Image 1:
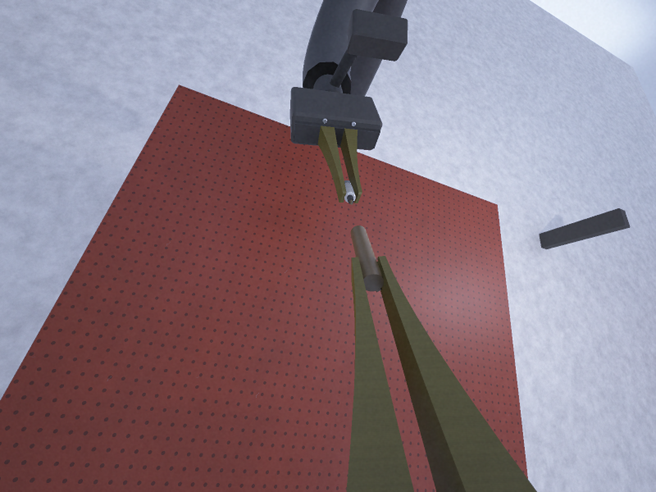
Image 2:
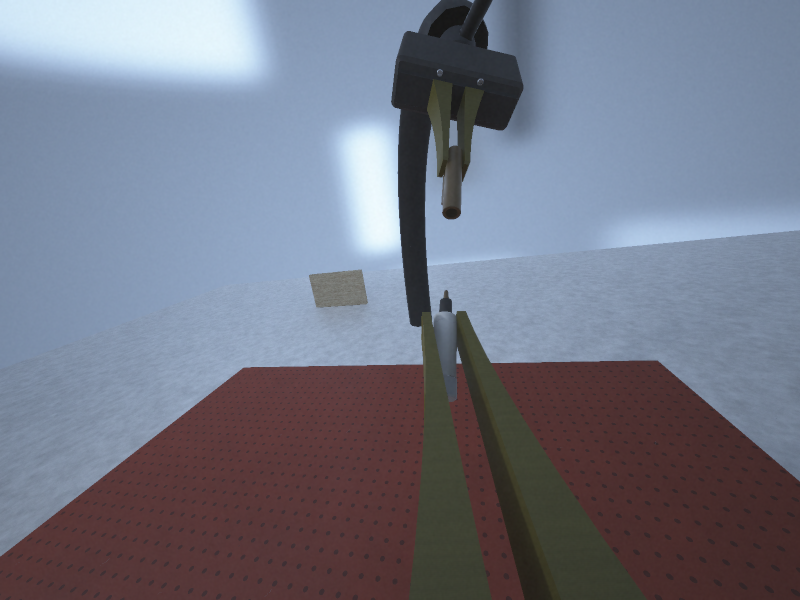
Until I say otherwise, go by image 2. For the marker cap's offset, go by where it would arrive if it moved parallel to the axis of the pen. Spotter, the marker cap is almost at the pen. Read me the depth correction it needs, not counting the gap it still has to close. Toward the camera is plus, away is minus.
-1.3 mm

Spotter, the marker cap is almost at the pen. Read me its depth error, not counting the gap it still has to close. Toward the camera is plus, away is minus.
+1.3 mm

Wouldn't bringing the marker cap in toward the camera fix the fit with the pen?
No

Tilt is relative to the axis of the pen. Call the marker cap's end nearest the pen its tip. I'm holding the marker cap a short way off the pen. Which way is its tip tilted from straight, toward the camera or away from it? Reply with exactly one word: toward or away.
away

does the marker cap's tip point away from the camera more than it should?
yes

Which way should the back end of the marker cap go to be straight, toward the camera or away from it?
Away from the camera, by 3°.

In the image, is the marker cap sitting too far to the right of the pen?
Yes

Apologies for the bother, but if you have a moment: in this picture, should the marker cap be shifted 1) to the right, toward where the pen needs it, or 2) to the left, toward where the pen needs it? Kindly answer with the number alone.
2
